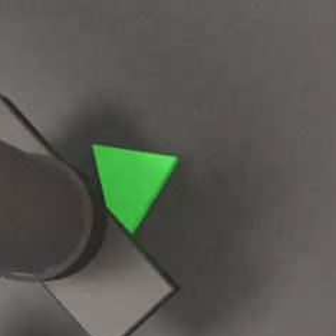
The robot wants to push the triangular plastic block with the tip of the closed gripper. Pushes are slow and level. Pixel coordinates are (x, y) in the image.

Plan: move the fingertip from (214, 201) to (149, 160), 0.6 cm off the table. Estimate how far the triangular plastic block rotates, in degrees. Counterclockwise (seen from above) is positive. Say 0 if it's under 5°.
37
